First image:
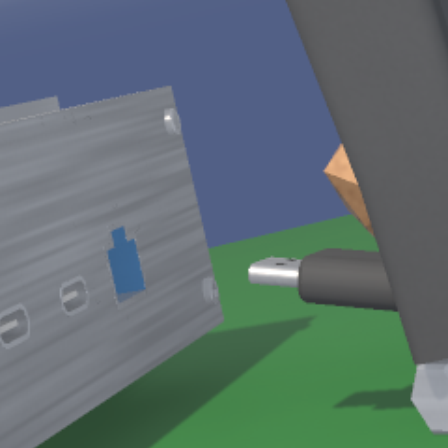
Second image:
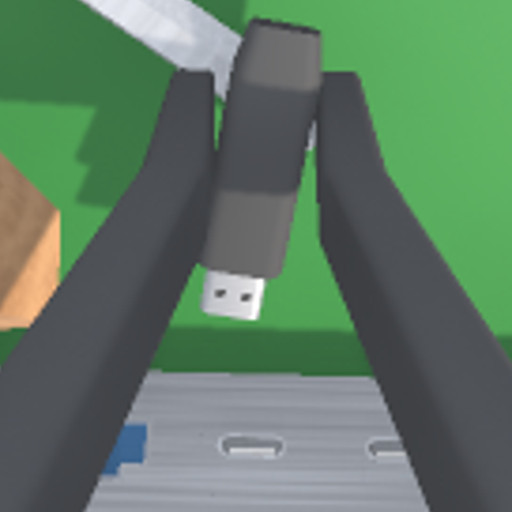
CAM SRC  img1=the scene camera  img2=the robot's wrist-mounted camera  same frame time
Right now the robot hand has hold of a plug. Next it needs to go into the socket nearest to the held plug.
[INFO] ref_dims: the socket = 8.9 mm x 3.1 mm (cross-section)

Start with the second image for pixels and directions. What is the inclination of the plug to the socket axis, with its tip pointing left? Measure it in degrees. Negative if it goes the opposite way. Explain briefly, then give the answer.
Tip at (228, 313)
30 mm back along its center line: (269, 107)
If it were straight, that would be at (238, 127)
The difference has a component of 30.1 px right
At about 7.61 px/mm, that's 30.1 / 7.61 = 4.0 mm
Its back end leans asin(4.0 / 30) = 8° that way, so its tip points left
Answer: 8
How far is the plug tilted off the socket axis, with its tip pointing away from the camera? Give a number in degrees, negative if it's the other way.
-14
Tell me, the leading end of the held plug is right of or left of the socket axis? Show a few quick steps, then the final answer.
Tip at (228, 313), socket at (251, 446)
Gap along the axis ≈ 23.0 mm
Pushed straight in, it lands at (222, 438)
Its miss has a component of 30.0 px left
Scale that way ≈ 6.87 px/mm
Offset = 30.0 / 6.87 = 4.4 mm
Answer: left
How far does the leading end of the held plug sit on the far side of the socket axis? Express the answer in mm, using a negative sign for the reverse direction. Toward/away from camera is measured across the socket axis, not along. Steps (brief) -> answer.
The second image: tip at (228, 313), socket at (251, 446)
The first image: tip at (260, 269), socket at (74, 296)
Let g be the gap along the axis, d the offset away from the second image's camera, and s the offset to the right in the second image
s ≈ -4.4 mm
In the second image it looks 16.4 mm out along the axis: 0.68 g + 0.73 d + 0.01 s = 16.4
In the first image it looks 0.8 mm across the axis (down is positive): 1.0 d + 0.07 s = 0.8
Solving: g = 23.0 mm, d = 1.1 mm
Answer: 1.1
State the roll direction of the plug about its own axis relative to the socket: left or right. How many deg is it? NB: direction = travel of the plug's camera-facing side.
left, 1°
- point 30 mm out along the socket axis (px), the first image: (305, 255)
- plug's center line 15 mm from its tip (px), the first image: (379, 280)
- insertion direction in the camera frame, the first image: [-0.88, 0.21, 0.43]
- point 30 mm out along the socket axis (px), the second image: (262, 279)
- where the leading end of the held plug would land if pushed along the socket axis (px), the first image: (87, 299)
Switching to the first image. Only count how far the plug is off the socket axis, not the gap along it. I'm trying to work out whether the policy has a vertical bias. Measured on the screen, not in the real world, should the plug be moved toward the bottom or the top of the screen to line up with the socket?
Top
